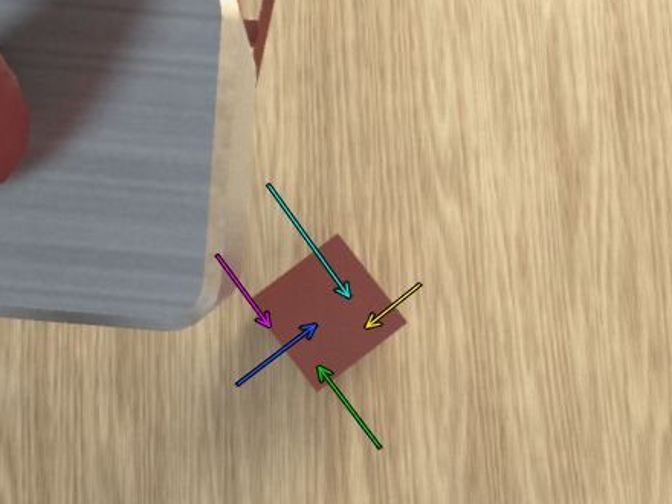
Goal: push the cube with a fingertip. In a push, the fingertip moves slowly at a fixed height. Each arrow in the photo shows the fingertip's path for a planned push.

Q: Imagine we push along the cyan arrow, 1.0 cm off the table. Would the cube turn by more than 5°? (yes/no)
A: yes
